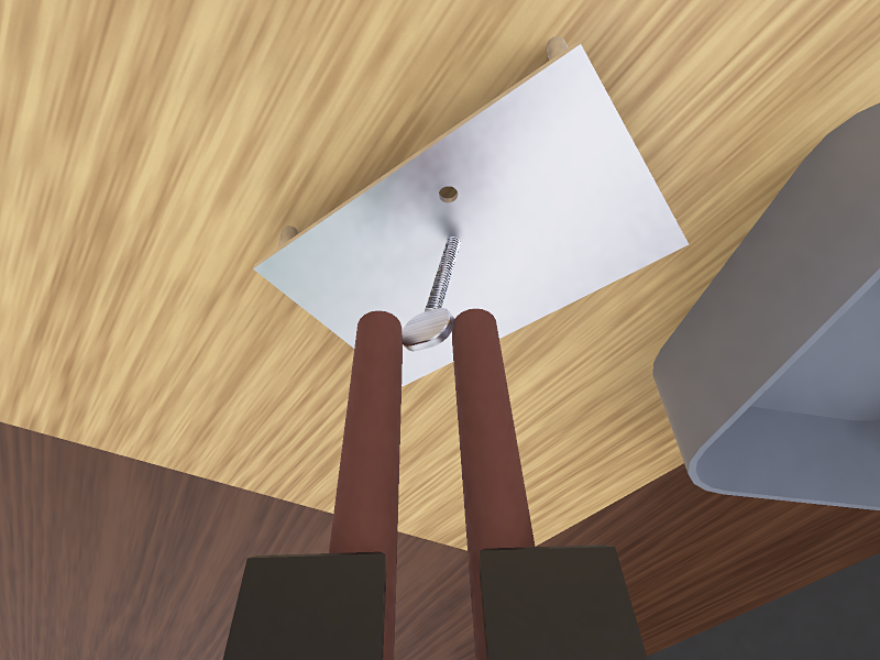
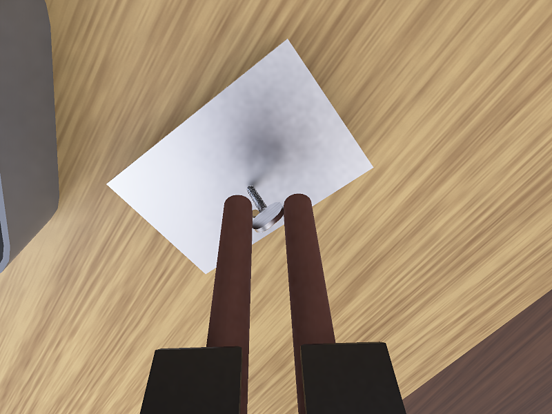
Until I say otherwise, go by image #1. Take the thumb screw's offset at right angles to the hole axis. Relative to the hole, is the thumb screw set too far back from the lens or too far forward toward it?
Too far back from the lens, 14.4 mm.
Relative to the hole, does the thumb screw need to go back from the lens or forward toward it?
Forward toward the lens, 14.4 mm.
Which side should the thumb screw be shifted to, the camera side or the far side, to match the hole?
The camera side, 14.4 mm.
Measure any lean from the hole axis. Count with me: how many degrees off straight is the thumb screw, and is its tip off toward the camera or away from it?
4 degrees, toward the camera.
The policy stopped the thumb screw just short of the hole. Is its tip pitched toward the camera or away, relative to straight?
Its tip is pitched toward the camera.
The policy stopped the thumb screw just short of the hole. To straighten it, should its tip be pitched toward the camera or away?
Its tip should be pitched away from the camera.
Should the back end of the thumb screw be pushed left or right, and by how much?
Right, 15°
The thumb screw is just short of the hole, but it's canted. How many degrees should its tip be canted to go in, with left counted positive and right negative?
+15°
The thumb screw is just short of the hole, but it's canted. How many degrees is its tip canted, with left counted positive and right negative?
-15°
